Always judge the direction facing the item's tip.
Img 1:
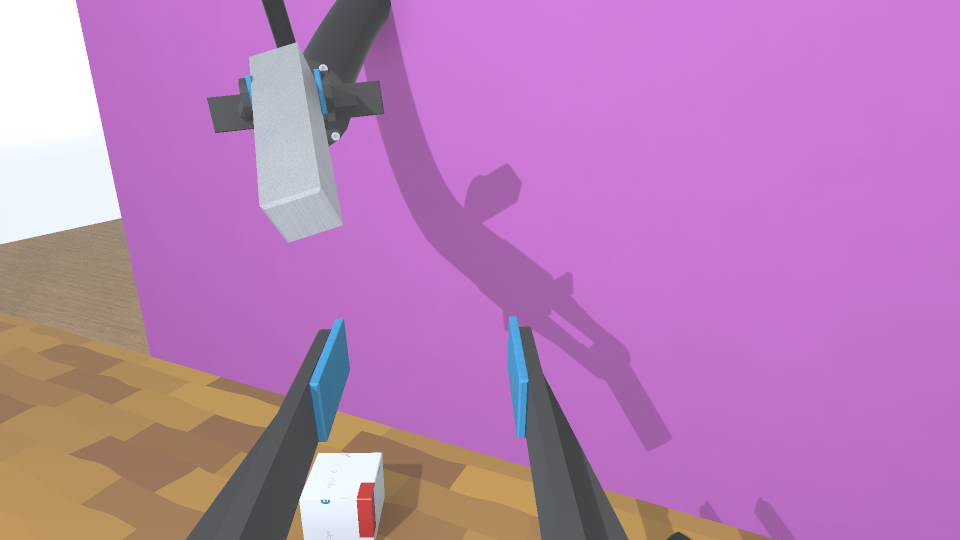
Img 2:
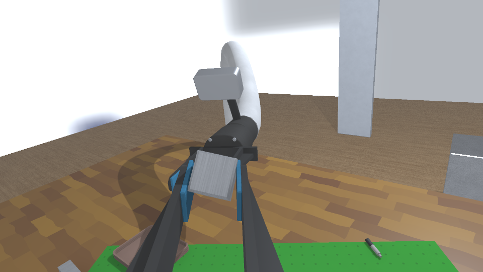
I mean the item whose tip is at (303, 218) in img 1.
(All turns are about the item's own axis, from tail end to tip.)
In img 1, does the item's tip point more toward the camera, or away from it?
Toward
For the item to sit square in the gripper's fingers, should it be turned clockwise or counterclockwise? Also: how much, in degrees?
Clockwise, 13°
